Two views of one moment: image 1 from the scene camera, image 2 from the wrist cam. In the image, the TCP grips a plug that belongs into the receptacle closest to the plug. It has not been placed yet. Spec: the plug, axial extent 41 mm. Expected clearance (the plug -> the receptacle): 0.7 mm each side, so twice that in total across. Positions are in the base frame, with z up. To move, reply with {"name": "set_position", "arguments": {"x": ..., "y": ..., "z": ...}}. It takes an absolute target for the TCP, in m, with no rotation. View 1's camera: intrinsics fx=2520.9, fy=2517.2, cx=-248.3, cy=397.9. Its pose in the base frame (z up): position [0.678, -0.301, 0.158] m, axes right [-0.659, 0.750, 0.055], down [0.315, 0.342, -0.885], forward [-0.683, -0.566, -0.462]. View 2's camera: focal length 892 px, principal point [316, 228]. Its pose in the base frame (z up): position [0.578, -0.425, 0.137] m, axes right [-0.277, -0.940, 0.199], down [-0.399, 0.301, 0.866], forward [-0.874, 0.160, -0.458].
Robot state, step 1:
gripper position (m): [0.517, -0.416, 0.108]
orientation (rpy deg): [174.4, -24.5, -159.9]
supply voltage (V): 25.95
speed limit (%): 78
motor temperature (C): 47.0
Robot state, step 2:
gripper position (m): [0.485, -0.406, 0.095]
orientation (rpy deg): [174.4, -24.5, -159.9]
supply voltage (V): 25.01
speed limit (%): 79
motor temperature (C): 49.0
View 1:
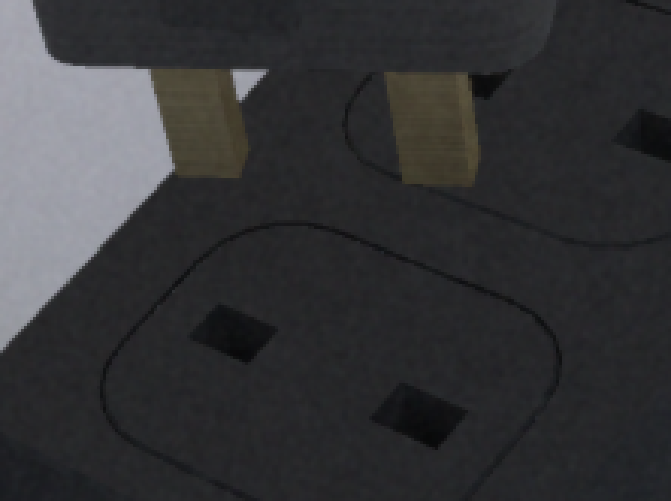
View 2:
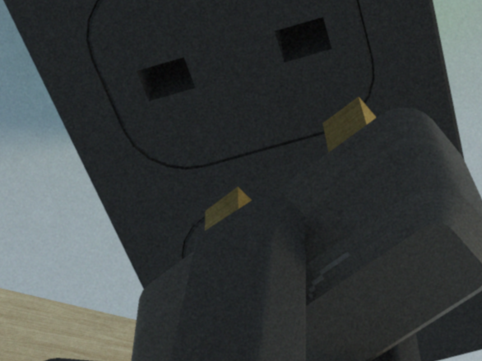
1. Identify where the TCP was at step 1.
[0.517, -0.416, 0.108]
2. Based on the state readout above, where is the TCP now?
[0.485, -0.406, 0.095]
